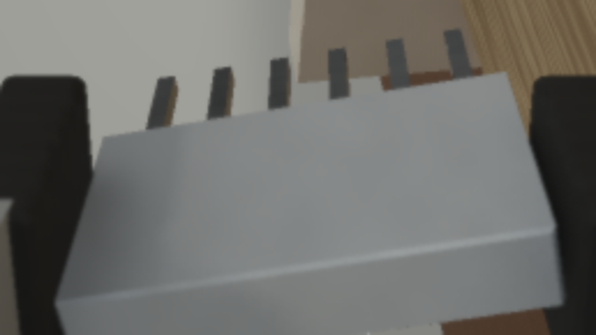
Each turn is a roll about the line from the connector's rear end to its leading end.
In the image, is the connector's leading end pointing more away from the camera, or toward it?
Away

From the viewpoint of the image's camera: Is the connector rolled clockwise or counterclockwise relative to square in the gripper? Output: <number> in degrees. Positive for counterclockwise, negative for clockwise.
10.6

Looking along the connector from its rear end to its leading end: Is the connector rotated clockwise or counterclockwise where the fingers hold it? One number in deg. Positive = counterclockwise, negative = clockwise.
10.6

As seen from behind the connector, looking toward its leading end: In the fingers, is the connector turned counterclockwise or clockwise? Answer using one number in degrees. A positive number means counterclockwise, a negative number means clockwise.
10.6
